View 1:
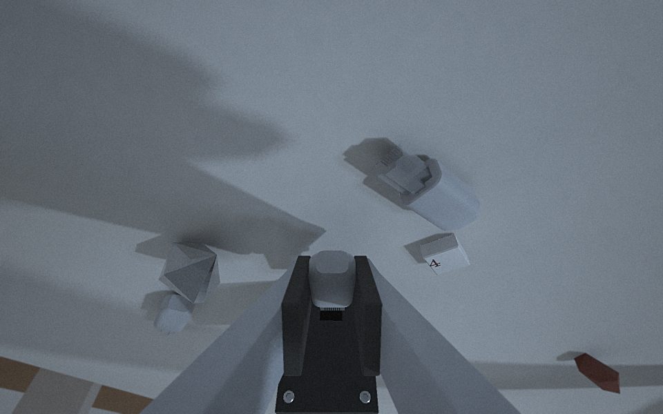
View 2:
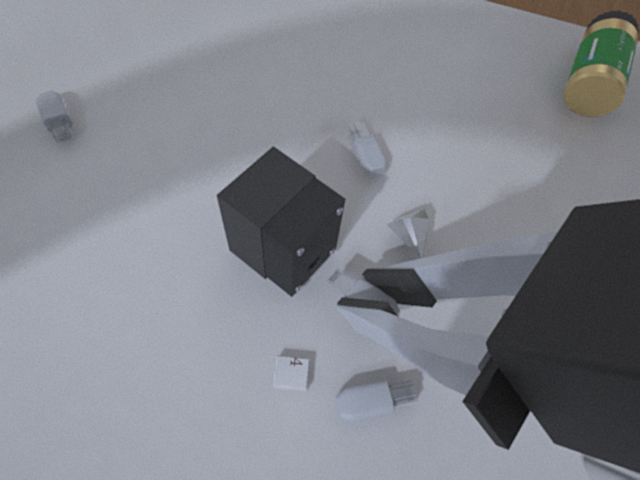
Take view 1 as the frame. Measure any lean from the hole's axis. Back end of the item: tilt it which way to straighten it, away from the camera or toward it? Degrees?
Away from the camera, 6.4°
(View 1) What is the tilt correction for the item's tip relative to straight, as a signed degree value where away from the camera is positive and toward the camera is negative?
-6.4°
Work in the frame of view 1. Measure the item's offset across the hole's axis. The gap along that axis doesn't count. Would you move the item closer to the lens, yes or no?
No
